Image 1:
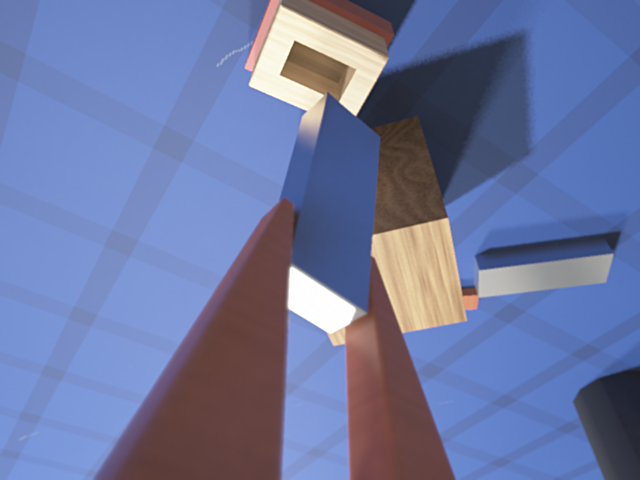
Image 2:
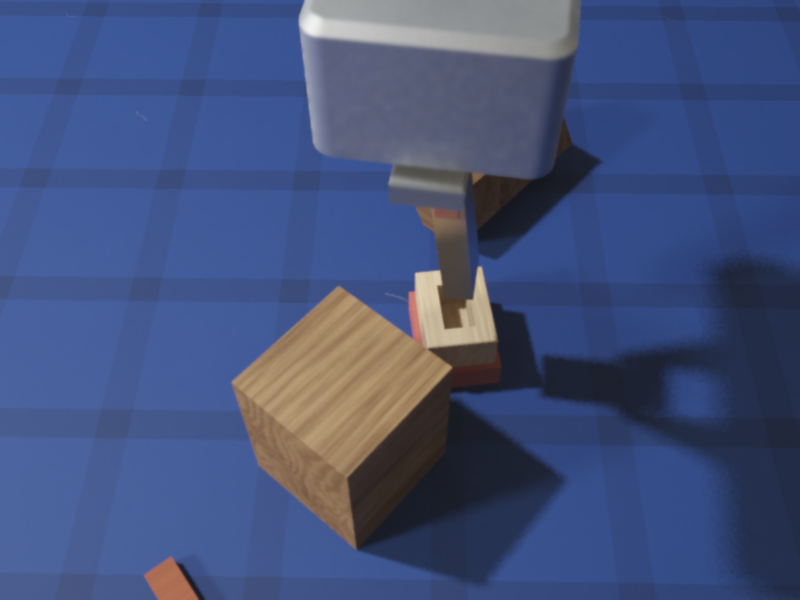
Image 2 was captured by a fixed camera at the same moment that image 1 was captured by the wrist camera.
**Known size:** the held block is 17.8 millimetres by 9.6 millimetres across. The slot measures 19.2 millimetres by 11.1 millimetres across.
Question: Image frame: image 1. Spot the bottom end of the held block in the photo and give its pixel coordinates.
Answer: (341, 126)
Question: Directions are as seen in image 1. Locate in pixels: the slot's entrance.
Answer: (317, 72)
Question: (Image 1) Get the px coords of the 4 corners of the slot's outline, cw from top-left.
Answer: (294, 39), (356, 69), (339, 102), (278, 75)
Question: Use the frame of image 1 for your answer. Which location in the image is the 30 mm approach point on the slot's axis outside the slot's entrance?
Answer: (317, 124)
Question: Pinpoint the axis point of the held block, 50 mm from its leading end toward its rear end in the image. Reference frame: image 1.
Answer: (315, 277)
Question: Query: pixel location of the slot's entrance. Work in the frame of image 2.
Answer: (455, 305)
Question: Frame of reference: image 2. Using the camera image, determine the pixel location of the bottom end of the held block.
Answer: (461, 278)
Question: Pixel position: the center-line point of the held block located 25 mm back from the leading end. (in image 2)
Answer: (455, 225)
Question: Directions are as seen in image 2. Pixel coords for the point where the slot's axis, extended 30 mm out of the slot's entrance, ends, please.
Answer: (460, 252)
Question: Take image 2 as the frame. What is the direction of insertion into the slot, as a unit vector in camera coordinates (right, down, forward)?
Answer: [0.00, 0.58, 0.82]
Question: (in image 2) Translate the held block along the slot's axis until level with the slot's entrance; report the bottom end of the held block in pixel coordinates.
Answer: (458, 321)
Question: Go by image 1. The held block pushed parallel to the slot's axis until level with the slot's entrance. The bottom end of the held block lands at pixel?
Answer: (338, 83)
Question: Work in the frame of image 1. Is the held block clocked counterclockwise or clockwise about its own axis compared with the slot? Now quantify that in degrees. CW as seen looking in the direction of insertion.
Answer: Clockwise, 16 degrees
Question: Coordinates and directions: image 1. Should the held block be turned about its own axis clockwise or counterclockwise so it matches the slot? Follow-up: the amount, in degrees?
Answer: Counterclockwise, 16 degrees
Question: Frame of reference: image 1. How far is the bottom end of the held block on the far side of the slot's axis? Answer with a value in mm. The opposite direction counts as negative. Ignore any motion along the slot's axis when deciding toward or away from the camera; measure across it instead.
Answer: 3.4
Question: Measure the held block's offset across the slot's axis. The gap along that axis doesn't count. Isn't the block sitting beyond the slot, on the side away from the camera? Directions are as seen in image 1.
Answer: Yes
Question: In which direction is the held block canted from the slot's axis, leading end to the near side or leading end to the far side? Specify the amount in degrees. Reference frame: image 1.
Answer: Near side, 4 degrees
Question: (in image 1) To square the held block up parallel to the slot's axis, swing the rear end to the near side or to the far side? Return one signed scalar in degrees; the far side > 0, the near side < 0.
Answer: -4
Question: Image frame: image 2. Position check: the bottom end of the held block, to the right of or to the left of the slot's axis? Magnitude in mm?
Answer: Right, 1.3 mm
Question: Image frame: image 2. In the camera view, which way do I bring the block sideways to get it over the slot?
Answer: To the left
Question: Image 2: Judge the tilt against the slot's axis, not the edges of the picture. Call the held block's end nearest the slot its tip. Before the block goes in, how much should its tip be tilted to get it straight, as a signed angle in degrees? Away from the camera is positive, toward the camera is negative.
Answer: +3°
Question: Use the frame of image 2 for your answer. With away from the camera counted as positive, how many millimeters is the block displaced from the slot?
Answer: -6.7 mm
